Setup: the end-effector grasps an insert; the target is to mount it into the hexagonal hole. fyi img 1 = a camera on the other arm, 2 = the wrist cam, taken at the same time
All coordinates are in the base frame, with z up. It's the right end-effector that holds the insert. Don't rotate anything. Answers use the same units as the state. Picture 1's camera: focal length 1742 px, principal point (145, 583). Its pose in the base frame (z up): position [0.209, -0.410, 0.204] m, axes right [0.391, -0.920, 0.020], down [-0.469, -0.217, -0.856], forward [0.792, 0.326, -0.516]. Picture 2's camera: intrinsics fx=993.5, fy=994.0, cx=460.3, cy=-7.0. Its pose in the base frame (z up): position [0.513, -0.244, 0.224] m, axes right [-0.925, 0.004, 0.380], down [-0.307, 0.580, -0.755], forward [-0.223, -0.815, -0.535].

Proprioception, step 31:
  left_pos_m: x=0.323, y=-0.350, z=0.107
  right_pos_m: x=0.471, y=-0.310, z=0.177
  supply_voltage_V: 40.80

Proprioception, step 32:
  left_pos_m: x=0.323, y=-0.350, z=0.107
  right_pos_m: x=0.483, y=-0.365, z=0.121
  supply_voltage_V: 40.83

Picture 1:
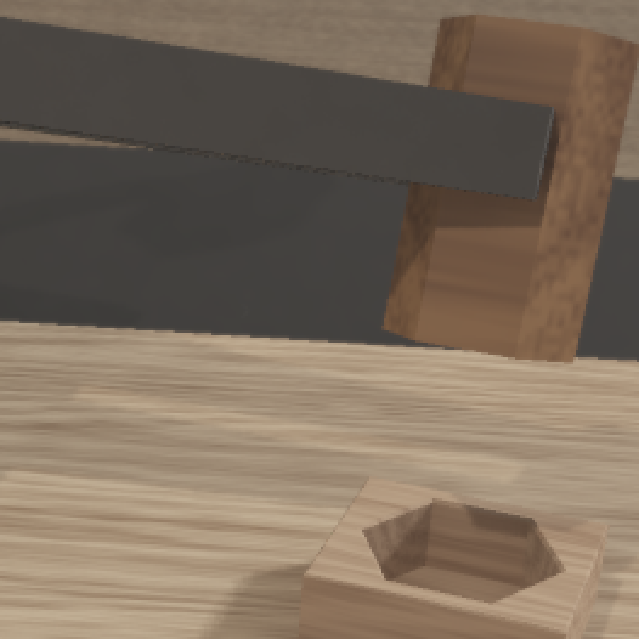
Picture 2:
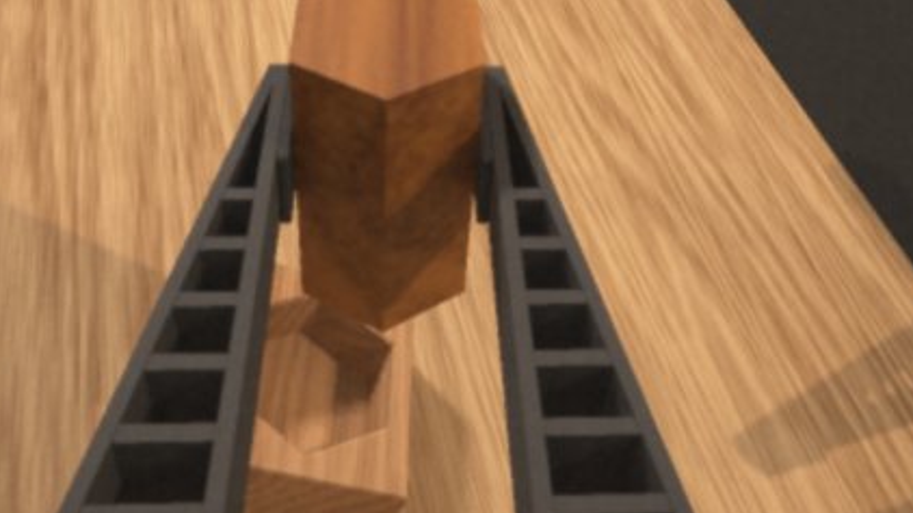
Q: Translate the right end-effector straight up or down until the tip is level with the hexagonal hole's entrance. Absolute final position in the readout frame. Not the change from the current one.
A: x=0.483, y=-0.365, z=0.083

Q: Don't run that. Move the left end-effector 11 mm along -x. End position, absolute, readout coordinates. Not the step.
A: x=0.312, y=-0.350, z=0.107
